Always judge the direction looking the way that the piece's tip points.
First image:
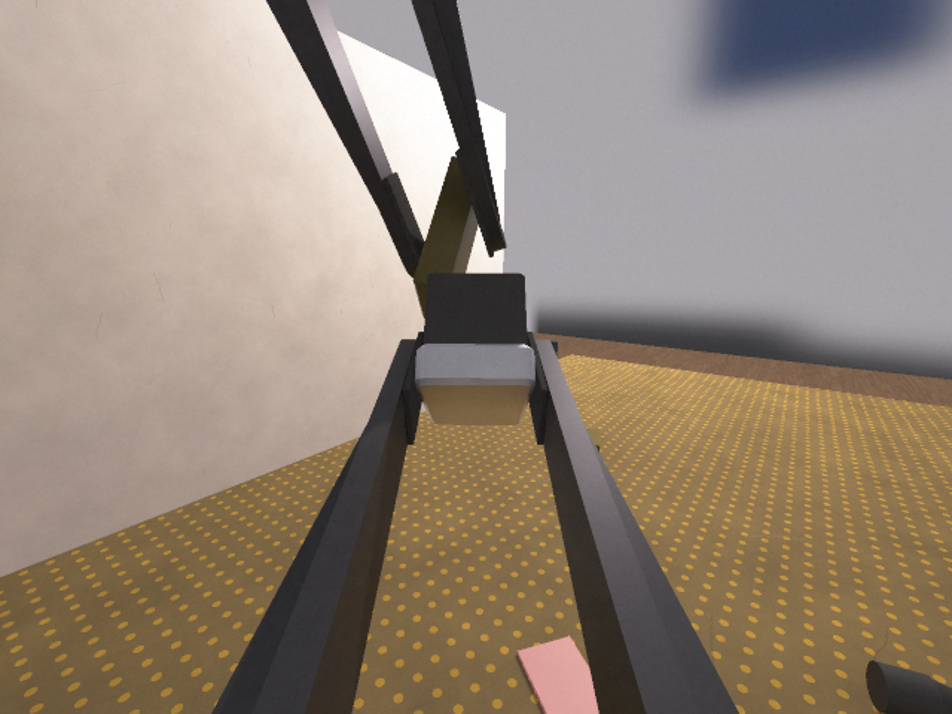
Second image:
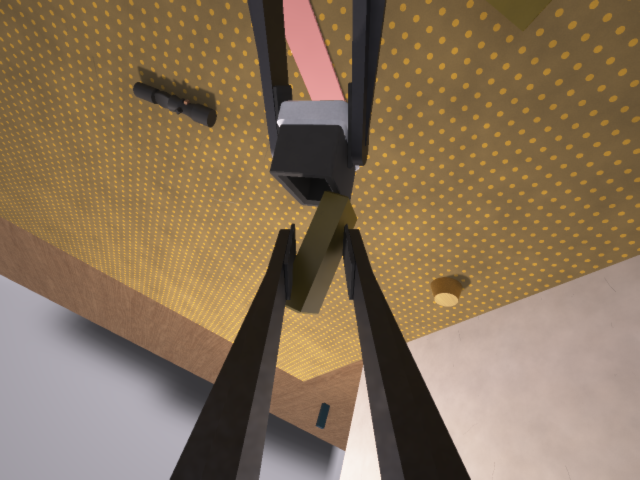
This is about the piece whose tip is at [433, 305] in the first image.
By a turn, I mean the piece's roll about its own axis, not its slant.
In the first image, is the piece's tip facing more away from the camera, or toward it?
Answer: Toward

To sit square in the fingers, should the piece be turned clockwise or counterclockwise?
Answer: Clockwise

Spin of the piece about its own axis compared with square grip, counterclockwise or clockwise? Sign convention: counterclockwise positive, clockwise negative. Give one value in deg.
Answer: +16
